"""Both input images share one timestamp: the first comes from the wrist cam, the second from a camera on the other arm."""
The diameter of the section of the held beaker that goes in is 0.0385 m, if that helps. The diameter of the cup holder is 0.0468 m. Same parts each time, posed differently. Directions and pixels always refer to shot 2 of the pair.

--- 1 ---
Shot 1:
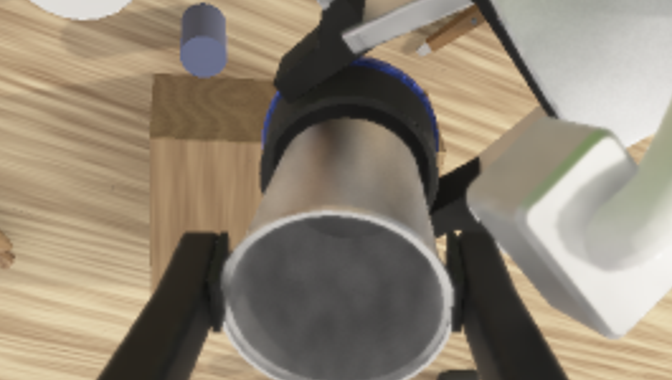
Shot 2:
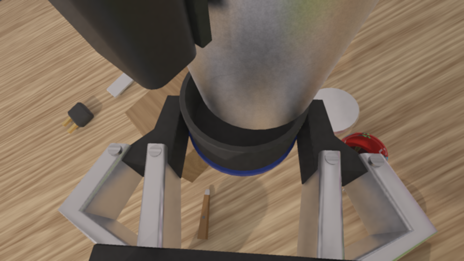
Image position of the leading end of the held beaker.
[256, 80]
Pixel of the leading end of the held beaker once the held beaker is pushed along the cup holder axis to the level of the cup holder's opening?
[254, 98]
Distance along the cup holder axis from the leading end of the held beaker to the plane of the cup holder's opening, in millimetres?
10.6 mm

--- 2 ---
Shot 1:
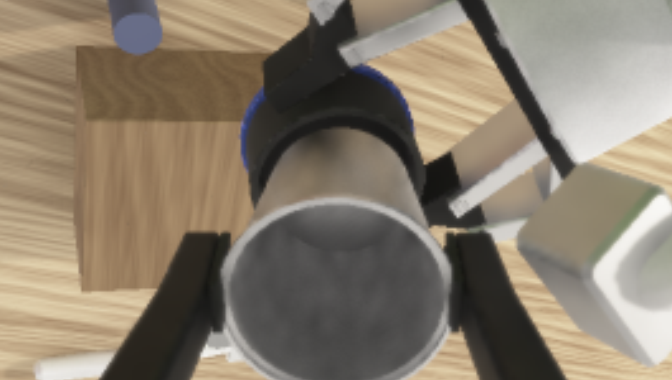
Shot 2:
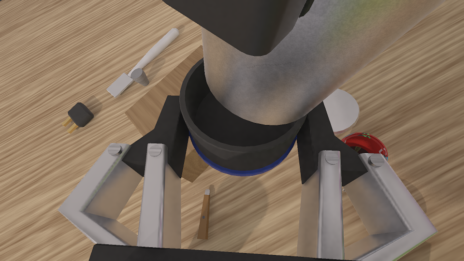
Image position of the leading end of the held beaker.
[262, 74]
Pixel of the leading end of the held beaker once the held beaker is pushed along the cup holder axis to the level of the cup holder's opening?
[259, 97]
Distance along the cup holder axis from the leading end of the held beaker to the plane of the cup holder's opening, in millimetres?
12.9 mm

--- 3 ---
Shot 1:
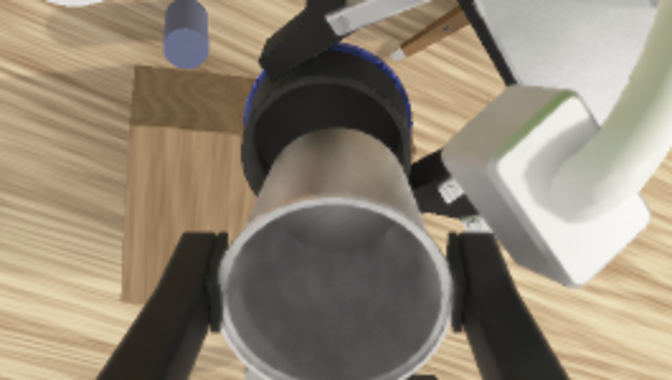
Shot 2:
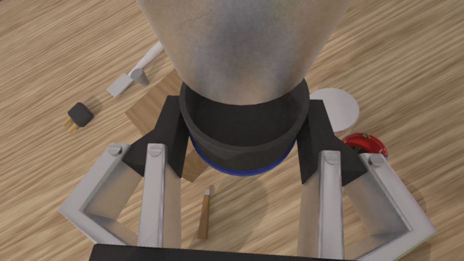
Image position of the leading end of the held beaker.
[242, 46]
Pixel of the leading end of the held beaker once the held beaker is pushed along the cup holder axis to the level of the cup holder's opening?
[241, 99]
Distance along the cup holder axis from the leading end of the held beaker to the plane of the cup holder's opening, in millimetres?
25.7 mm
